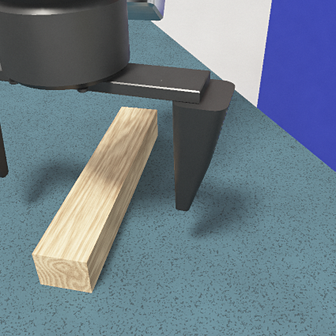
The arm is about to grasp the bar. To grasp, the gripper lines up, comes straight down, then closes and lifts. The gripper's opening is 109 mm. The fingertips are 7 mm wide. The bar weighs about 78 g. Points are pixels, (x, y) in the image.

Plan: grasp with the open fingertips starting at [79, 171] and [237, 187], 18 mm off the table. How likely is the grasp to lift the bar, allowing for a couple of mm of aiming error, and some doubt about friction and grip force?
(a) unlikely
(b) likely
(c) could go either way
b
